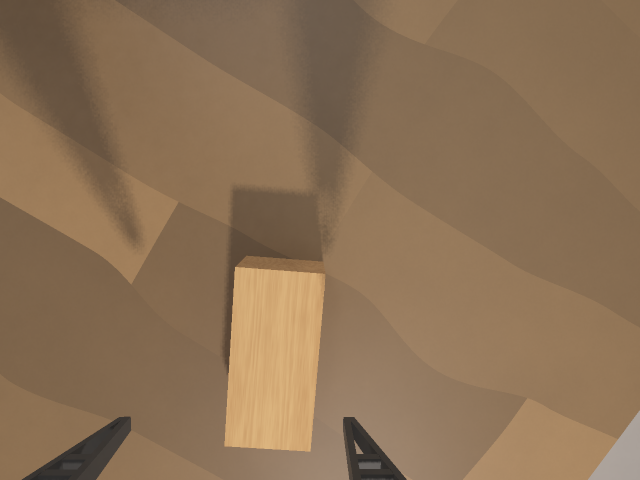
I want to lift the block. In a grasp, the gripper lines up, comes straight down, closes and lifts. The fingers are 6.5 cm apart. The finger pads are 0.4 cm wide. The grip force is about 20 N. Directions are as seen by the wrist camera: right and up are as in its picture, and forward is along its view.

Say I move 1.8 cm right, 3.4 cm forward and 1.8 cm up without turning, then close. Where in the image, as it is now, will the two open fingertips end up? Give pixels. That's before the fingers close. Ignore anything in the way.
(218, 337) and (383, 338)

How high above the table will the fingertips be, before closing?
1.1 cm

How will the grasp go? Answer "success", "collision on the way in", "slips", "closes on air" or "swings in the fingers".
success

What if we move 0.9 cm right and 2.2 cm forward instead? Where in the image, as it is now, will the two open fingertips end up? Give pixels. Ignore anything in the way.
(184, 395) and (363, 395)

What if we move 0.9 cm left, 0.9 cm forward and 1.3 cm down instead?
(117, 449) and (315, 449)

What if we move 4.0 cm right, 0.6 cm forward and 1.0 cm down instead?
(264, 445) and (464, 445)
